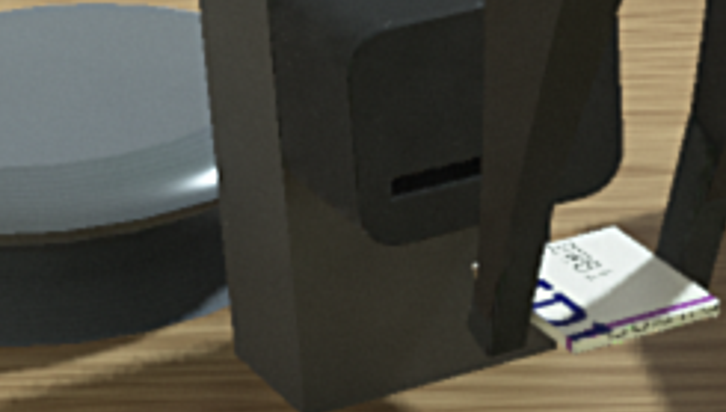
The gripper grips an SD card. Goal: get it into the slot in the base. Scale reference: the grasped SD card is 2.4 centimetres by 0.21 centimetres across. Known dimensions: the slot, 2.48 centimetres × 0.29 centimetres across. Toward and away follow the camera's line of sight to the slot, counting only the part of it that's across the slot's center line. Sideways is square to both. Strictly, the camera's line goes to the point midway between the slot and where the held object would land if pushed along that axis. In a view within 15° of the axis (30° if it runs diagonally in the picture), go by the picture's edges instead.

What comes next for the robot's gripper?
Move the SD card 2.7 mm up in the image and 2.8 mm toward the camera. Then push it straight in.
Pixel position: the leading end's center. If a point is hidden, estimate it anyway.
(543, 251)
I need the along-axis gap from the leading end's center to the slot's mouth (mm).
25.8
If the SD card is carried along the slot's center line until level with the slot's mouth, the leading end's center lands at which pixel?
(466, 194)
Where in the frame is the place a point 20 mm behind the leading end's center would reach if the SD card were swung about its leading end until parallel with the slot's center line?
(607, 298)
